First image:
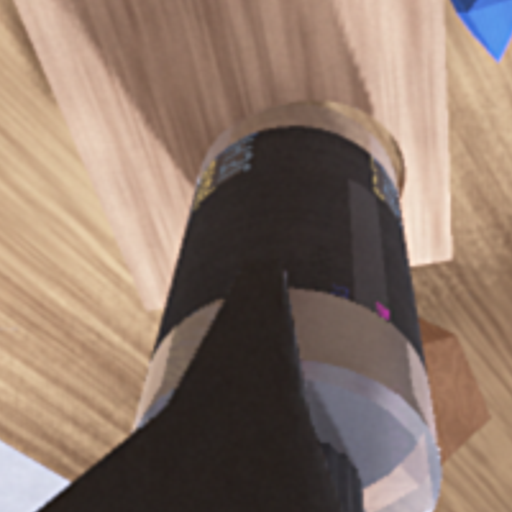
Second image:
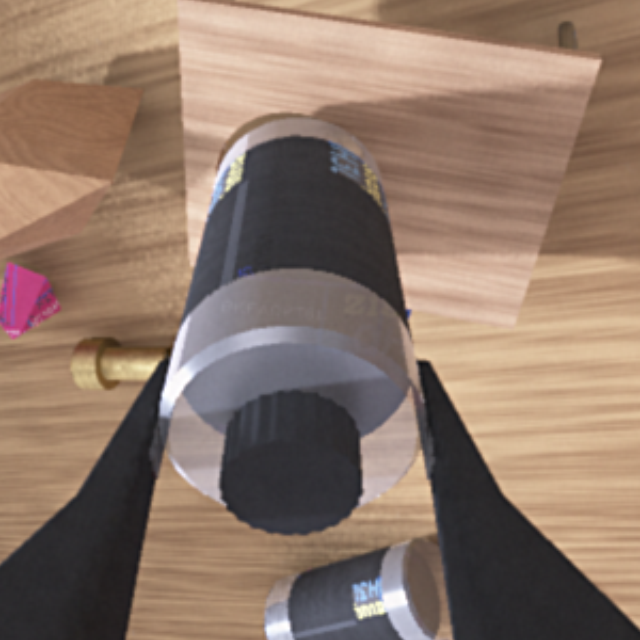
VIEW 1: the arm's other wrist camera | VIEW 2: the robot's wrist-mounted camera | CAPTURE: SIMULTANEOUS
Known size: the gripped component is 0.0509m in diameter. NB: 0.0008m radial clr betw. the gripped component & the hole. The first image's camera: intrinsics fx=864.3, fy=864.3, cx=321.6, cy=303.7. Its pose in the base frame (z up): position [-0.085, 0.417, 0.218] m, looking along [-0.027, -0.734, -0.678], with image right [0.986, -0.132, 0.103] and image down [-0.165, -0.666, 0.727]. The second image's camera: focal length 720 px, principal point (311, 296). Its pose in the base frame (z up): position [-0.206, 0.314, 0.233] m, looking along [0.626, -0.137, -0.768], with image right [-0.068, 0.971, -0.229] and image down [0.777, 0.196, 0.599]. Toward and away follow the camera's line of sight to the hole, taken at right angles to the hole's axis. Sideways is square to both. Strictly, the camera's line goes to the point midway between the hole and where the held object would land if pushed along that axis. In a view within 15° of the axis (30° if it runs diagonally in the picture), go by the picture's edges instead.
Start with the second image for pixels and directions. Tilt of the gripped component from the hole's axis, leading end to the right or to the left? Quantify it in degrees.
11° left
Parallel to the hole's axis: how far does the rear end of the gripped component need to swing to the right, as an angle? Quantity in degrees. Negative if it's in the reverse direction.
-11
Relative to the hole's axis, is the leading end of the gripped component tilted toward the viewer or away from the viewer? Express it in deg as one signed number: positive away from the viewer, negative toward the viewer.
8
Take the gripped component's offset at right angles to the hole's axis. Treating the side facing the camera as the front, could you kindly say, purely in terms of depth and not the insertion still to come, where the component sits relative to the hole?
In front of it
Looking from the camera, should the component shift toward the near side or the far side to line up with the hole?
Far side
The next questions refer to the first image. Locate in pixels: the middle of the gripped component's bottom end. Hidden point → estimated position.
(297, 195)
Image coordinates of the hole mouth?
(307, 185)
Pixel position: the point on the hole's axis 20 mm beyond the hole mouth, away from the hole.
(314, 236)
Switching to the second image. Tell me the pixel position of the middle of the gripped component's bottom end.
(299, 195)
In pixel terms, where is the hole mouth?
(295, 191)
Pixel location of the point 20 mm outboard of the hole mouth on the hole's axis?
(278, 224)
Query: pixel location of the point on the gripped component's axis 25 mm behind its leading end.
(298, 236)
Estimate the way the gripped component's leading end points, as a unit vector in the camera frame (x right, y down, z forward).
[0.00, -0.57, 0.82]
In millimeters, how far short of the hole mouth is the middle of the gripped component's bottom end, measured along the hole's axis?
7 mm
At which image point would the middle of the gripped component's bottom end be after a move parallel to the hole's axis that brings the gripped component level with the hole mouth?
(304, 185)
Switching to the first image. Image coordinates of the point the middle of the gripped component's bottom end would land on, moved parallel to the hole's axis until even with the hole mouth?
(295, 179)
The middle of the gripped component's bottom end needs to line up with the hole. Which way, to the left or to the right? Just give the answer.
right
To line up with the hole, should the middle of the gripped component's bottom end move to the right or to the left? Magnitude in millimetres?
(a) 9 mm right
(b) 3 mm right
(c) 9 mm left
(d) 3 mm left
b
